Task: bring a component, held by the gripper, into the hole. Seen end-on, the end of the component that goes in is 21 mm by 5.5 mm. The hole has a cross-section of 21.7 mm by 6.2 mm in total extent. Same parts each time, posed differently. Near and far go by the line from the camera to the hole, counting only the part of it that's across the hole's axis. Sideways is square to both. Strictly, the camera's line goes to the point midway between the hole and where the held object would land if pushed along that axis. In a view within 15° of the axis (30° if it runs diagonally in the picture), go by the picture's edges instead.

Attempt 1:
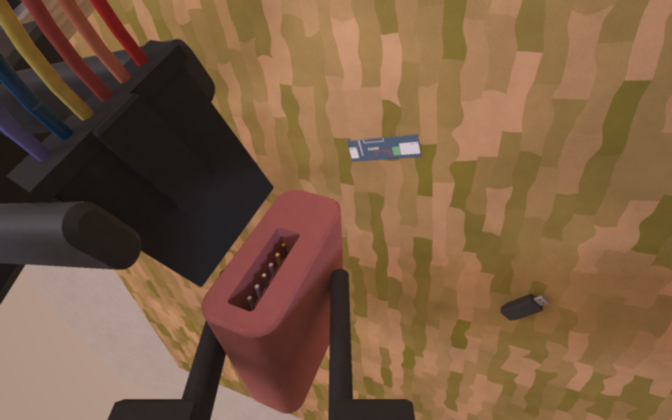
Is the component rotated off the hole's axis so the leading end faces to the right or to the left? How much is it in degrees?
18° right

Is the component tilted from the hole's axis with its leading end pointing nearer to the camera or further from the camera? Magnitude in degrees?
4° further

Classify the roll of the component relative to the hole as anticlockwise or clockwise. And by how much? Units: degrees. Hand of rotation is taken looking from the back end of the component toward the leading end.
11° clockwise

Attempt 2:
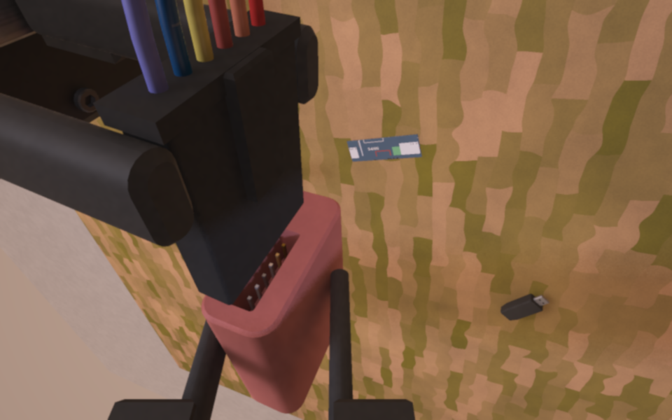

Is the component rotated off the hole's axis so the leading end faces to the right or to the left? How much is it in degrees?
3° left

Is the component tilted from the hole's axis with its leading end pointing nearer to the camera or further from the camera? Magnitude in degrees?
3° further

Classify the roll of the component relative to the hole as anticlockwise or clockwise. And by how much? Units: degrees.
1° clockwise

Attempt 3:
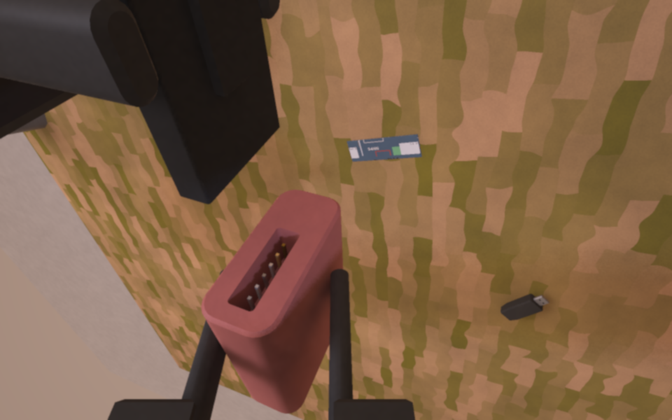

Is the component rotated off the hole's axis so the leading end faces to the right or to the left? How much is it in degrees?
0°

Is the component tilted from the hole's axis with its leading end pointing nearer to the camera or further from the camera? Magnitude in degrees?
0°

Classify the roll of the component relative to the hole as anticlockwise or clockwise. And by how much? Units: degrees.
0°

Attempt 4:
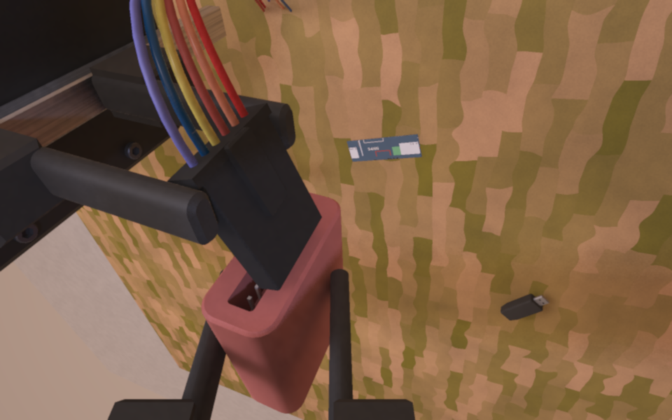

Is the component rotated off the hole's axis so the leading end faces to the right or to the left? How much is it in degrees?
16° right

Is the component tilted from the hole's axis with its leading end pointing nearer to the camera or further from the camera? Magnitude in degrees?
12° nearer

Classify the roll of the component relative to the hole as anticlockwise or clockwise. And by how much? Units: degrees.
0°

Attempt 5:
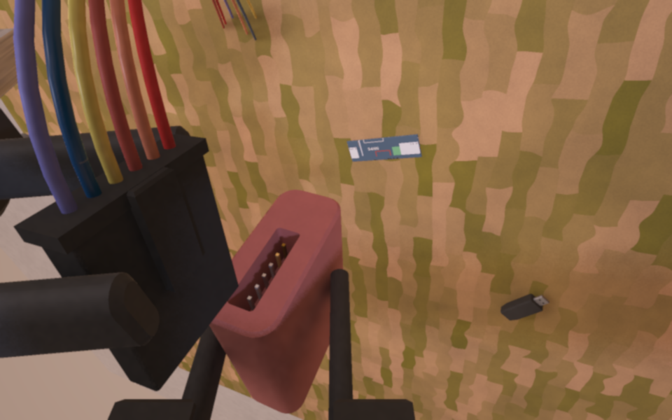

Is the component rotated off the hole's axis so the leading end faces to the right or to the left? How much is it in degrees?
5° left

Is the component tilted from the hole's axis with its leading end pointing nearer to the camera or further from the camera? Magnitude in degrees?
9° nearer

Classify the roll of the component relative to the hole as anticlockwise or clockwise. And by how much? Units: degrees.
3° anticlockwise
